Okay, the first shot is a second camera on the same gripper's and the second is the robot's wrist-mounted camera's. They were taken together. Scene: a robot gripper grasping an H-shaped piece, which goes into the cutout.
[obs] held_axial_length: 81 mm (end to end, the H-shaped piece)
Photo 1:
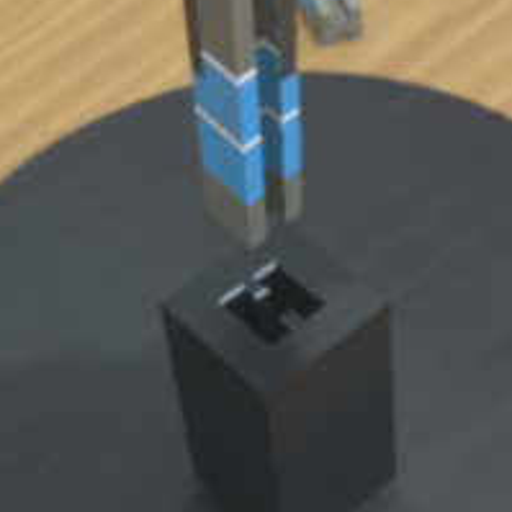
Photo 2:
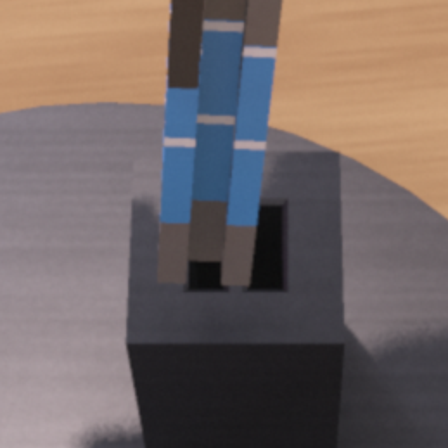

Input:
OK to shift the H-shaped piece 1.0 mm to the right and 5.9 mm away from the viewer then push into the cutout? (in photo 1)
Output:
No. That move goes the wrong way. Tilt the H-shaped piece's rear end 10.3° away from the viewer, pivoting on its lower end. Shift the H-shaped piece 1.0 mm to the right and 5.9 mm toward the viewer. Then slide it straight in.
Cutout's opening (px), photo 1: [273, 301]
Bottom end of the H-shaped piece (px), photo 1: [254, 210]
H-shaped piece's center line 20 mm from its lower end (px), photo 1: [246, 108]
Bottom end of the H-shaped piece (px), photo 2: [204, 246]
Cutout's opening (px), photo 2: [236, 244]
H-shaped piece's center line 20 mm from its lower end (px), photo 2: [215, 105]
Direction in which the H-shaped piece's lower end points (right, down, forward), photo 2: [-0.07, 0.66, 0.75]
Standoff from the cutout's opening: 10.6 mm
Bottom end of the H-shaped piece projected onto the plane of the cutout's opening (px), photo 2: [208, 295]
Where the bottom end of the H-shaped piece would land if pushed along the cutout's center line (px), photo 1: [261, 267]

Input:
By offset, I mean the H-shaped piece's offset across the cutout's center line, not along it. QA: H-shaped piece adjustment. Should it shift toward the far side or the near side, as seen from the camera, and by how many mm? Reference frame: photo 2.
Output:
Far side, 5.2 mm

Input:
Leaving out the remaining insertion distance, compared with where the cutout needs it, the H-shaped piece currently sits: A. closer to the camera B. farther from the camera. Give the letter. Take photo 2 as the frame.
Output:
A
